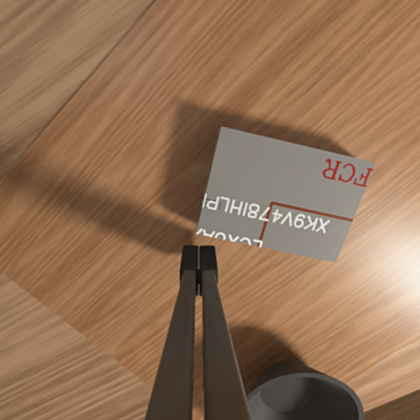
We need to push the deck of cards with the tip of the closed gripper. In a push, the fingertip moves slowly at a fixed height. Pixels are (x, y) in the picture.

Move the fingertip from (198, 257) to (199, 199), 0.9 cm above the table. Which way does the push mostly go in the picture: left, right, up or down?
up

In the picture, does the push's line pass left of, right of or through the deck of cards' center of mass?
Left of it

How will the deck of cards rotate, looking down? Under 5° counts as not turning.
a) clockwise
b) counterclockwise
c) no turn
a
